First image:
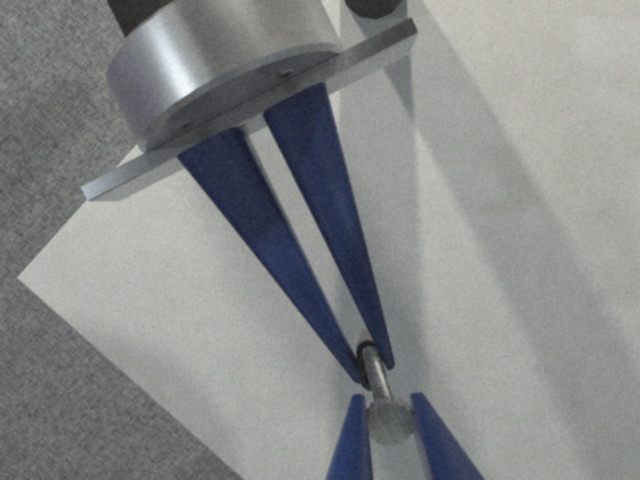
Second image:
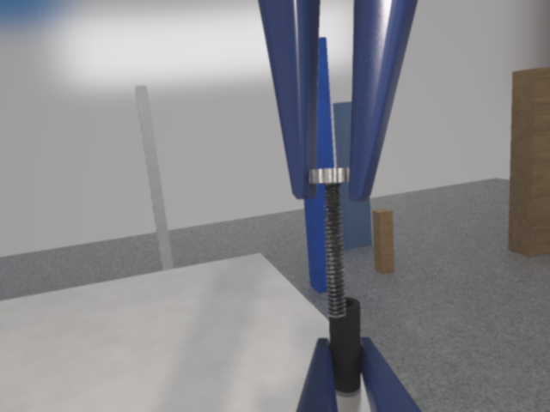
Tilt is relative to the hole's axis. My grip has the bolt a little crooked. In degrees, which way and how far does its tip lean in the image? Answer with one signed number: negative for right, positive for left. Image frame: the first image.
2°
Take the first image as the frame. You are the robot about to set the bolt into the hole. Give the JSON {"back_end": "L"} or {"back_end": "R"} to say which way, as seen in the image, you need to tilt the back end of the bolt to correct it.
{"back_end": "L"}
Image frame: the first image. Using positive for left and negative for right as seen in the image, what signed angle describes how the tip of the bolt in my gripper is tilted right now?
2°
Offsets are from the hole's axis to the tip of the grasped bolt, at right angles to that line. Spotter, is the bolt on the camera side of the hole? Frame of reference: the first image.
Yes
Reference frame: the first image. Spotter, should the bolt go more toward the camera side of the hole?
No
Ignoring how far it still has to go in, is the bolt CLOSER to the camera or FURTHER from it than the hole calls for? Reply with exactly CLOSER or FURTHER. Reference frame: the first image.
CLOSER
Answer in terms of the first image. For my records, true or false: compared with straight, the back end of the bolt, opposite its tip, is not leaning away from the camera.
False
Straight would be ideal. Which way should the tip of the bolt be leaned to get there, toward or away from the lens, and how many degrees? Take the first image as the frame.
Away from the lens, 9°
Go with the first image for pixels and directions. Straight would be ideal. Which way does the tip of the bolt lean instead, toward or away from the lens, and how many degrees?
Toward the lens, 9°
